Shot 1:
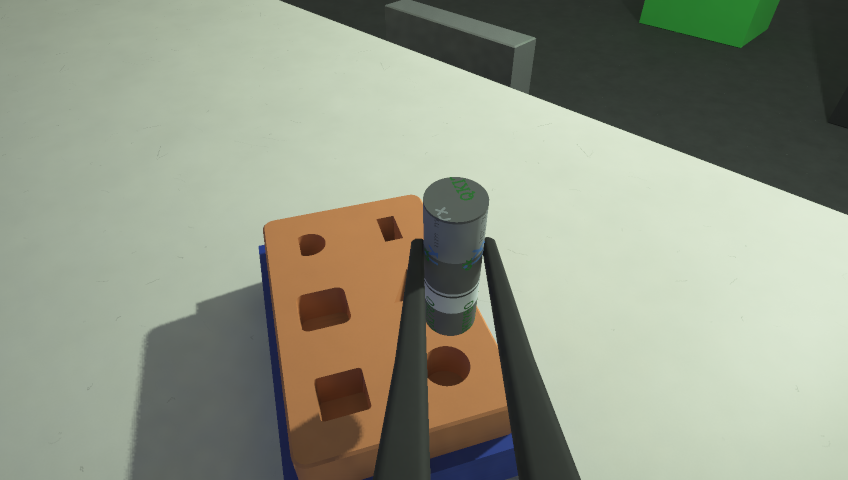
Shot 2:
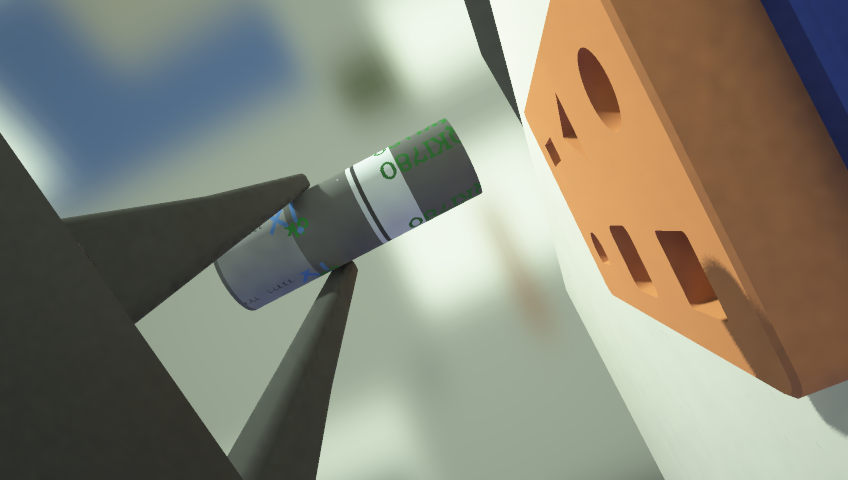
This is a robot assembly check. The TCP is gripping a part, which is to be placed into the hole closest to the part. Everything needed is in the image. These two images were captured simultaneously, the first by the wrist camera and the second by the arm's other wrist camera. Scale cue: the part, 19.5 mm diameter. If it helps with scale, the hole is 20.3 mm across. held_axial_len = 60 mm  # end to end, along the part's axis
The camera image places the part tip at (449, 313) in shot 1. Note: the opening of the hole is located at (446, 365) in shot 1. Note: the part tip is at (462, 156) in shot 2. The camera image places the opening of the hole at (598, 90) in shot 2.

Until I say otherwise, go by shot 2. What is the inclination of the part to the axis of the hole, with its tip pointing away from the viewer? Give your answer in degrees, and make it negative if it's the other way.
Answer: 7
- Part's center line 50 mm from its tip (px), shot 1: (454, 222)
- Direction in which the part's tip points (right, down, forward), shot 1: [0.01, 0.68, 0.74]
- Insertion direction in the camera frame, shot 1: [0.01, 0.76, 0.65]
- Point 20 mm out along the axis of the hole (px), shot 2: (516, 131)
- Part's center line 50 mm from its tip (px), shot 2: (274, 254)
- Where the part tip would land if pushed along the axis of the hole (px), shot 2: (598, 89)
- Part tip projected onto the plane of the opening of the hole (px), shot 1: (447, 365)
